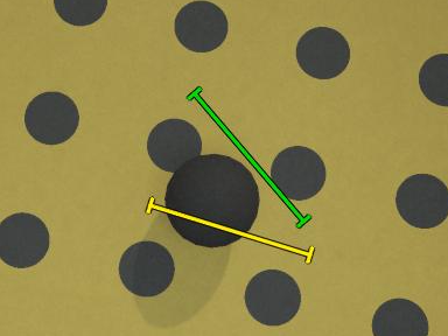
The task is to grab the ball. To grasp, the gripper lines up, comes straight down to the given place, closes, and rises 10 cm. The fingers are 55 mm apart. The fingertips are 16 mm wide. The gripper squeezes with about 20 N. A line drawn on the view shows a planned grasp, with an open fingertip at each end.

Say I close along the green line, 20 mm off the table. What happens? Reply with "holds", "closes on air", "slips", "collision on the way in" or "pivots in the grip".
slips
